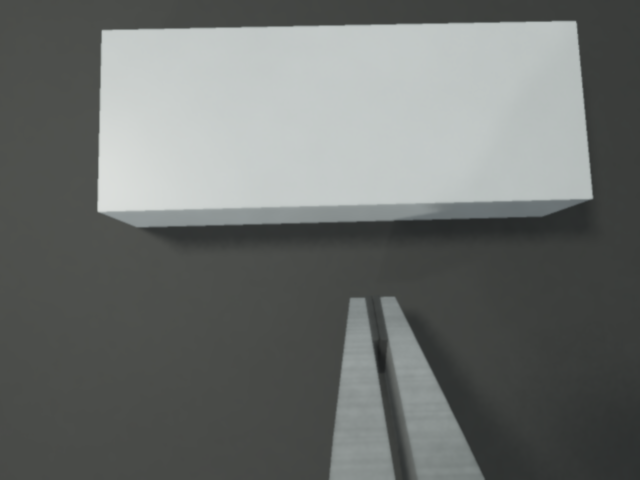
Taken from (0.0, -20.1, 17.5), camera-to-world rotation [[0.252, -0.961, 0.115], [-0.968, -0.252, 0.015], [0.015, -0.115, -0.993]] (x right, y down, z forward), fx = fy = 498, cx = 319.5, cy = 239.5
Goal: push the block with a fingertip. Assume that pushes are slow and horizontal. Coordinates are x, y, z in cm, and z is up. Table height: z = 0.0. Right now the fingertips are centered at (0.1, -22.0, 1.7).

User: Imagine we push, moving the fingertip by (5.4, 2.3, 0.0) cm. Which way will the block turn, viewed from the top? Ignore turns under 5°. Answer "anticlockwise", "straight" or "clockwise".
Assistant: straight
